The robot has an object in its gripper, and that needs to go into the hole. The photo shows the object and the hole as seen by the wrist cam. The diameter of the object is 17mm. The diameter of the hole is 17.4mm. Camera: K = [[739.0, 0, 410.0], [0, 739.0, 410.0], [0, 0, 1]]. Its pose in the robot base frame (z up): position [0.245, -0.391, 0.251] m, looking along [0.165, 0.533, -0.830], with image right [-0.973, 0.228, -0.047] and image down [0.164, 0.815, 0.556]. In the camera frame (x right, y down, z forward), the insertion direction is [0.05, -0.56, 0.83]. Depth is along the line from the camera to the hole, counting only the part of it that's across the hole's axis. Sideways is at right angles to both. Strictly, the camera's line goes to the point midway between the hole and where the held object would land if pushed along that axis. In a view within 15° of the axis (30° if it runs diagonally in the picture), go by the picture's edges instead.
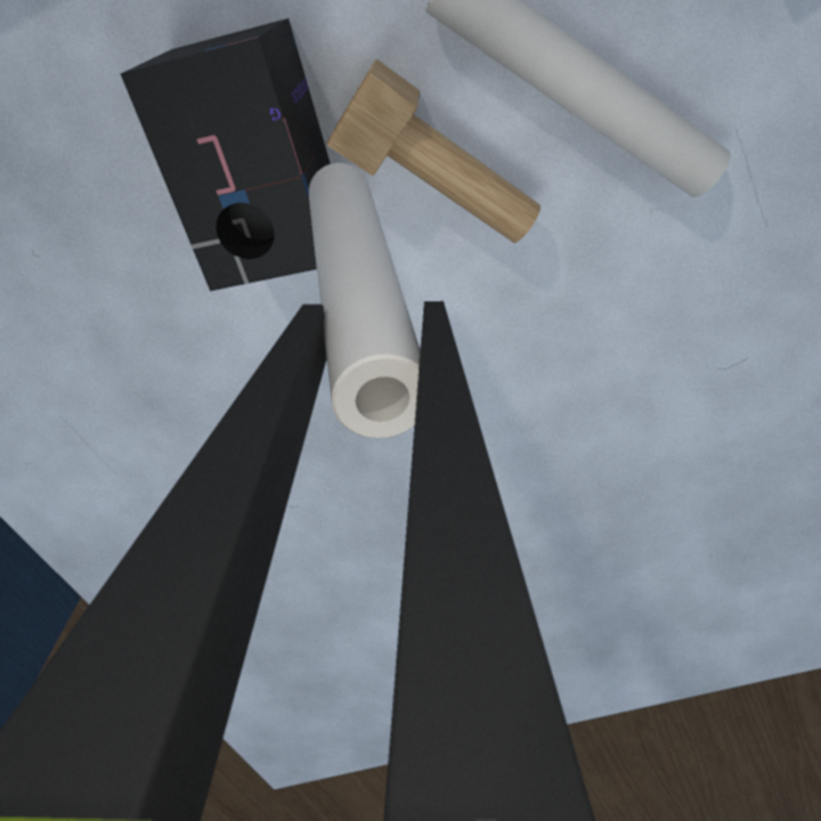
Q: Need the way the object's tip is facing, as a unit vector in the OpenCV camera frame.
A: [-0.15, -0.57, 0.81]
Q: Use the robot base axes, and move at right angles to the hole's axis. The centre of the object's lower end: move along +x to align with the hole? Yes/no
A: Yes
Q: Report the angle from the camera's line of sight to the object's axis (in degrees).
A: 19.2
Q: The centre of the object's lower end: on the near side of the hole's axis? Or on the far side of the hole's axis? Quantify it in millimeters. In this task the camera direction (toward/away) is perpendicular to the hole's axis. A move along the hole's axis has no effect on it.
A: 27 mm to the near side
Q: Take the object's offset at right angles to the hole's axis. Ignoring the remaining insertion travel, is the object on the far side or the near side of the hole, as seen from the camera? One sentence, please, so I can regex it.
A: It is on the near side.
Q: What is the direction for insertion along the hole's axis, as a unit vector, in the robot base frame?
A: [0.00, 0.00, -1.00]
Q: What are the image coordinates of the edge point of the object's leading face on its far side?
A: [325, 219]
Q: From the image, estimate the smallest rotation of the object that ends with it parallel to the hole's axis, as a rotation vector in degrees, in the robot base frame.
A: [4, 11, 0]
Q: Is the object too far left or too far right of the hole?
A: right
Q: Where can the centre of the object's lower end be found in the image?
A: [339, 193]
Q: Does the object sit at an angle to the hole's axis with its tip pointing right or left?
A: Left
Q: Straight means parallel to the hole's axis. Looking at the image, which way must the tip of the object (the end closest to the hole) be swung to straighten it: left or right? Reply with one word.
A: right
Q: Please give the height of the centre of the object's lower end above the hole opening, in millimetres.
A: 5
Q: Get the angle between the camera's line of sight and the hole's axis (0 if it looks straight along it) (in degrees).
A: 25.0
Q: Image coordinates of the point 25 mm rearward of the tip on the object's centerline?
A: [346, 227]
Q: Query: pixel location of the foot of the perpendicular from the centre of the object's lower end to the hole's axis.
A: [241, 237]
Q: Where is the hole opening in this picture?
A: [245, 231]
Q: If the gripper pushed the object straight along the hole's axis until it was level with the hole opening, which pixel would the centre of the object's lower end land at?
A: [341, 188]
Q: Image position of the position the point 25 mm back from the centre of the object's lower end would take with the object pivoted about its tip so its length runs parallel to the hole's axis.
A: [326, 225]
